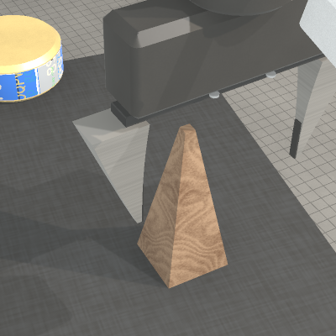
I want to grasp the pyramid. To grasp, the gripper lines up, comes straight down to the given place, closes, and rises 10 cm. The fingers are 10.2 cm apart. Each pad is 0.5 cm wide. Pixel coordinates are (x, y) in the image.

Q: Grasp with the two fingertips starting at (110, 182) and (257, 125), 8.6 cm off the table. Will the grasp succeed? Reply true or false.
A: true
